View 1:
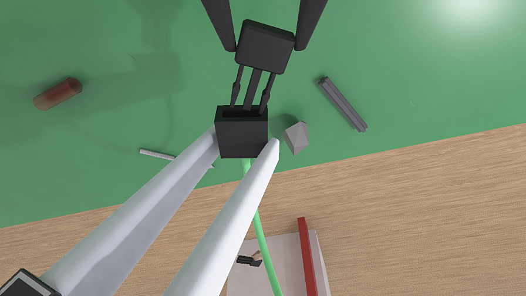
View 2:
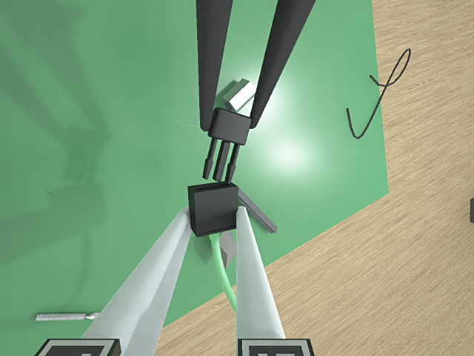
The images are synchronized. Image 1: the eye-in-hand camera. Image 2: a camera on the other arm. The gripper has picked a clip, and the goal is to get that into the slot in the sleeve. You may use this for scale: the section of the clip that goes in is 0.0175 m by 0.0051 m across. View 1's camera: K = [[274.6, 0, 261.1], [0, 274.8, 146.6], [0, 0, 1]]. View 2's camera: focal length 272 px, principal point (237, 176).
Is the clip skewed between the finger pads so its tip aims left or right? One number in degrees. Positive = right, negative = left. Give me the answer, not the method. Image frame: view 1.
-17.2
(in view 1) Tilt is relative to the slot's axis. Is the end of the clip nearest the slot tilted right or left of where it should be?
left
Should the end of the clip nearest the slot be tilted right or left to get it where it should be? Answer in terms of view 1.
right
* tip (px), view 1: (246, 107)
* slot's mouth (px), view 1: (241, 112)
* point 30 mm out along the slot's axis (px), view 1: (236, 54)
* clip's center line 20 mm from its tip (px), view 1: (257, 71)
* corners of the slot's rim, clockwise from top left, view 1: (222, 109), (261, 108), (261, 116), (221, 117)
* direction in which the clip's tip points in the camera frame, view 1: [-0.28, 0.69, 0.67]
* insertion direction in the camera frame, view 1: [0.02, 0.71, 0.71]
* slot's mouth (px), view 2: (212, 186)
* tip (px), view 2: (216, 180)
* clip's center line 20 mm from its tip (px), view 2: (225, 145)
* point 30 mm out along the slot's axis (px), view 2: (210, 132)
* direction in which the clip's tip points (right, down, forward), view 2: [-0.25, 0.96, 0.13]
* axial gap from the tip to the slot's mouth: 2.9 mm
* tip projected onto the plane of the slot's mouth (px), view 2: (216, 185)
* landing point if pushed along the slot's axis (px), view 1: (246, 112)
